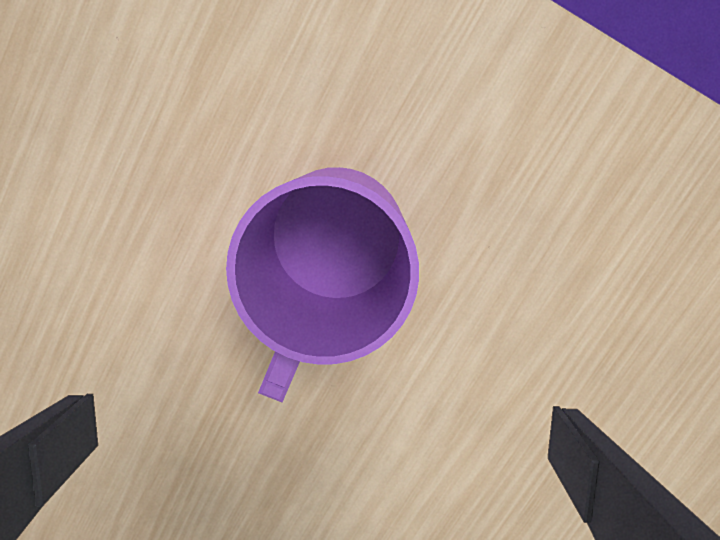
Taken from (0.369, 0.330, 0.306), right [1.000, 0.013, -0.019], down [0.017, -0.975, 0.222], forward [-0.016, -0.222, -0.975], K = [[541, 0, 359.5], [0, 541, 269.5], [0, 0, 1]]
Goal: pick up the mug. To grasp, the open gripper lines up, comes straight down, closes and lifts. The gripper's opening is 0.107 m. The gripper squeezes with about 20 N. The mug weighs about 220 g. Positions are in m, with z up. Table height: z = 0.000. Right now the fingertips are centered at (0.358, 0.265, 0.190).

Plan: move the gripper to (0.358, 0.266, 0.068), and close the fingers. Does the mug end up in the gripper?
Yes.

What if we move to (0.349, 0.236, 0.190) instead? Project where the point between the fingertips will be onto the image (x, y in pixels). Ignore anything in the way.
(284, 531)

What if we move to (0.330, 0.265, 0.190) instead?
(203, 423)
